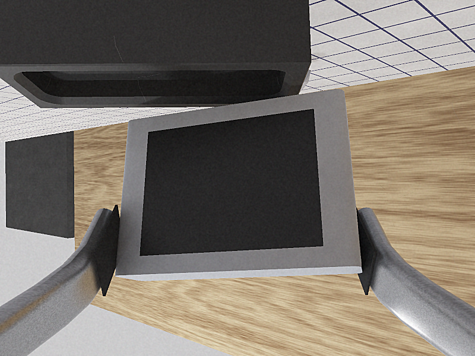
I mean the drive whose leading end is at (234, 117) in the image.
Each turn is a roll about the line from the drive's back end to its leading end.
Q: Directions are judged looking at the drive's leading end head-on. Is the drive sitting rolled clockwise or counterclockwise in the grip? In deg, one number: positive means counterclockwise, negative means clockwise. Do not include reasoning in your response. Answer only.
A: -17
